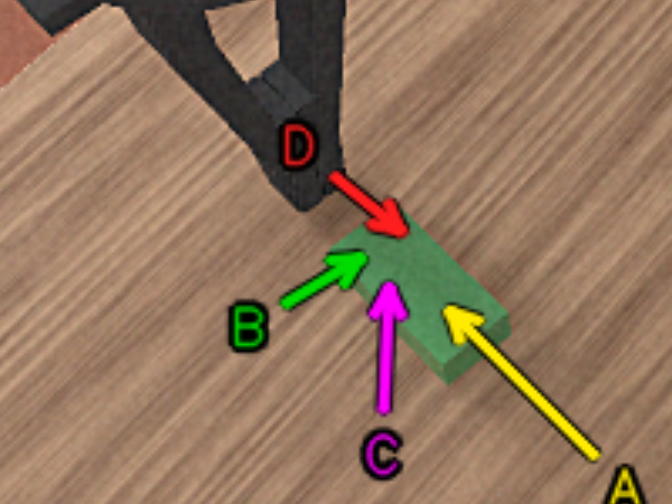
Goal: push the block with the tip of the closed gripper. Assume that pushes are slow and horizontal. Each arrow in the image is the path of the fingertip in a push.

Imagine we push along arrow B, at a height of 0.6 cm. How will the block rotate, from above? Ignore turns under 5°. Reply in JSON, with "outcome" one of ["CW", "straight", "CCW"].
{"outcome": "CW"}
